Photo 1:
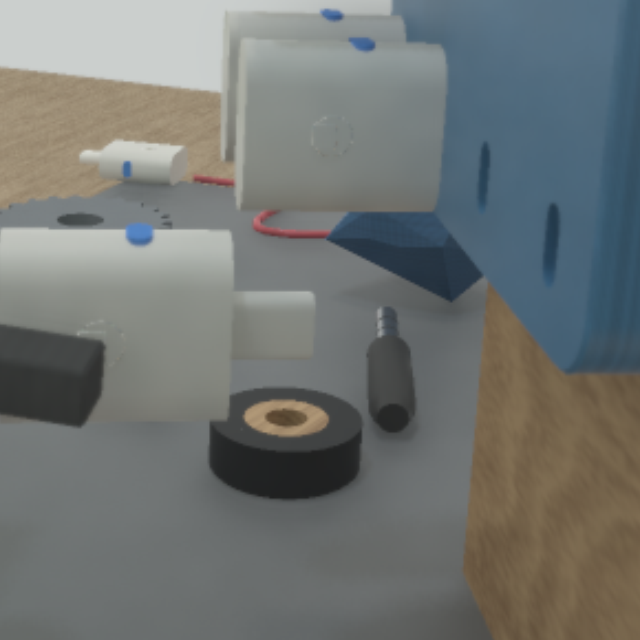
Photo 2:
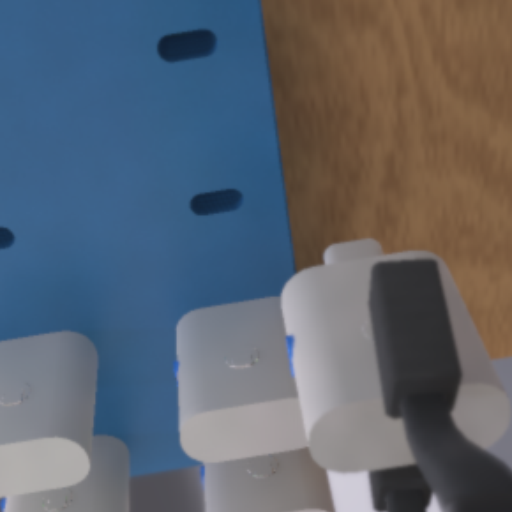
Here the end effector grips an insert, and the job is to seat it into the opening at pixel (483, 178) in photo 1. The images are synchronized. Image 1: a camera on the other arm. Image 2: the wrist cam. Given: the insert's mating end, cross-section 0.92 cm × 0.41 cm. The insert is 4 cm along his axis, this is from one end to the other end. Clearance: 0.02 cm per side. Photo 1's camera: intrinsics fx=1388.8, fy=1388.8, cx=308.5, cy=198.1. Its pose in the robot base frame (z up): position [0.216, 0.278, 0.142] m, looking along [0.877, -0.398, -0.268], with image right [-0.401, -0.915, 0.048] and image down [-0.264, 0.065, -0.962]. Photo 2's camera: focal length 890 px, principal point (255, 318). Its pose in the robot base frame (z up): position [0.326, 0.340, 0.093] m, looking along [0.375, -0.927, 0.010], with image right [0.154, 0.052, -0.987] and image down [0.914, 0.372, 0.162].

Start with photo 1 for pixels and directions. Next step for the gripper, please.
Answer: Shift the insert 19.2 mm toward the top of the picture and 6.7 mm nearer to the camera. Then guide it straight in.

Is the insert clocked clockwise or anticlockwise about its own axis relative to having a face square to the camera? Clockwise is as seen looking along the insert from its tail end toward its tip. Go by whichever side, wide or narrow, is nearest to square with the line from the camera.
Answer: Clockwise
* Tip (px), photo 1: (312, 325)
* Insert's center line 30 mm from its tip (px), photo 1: (79, 326)
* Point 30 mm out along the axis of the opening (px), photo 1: (251, 175)
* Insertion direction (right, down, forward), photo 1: [0.99, 0.01, 0.15]
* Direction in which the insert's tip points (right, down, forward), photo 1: [0.99, 0.01, 0.14]
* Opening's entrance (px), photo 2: (216, 202)
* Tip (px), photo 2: (352, 251)
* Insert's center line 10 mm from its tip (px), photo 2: (363, 288)
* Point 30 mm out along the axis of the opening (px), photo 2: (228, 302)
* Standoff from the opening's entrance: 21.2 mm
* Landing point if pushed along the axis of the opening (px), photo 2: (330, 186)
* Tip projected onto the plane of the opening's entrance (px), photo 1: (470, 325)

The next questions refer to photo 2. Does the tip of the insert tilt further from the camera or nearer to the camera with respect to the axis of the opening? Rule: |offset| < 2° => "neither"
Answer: neither
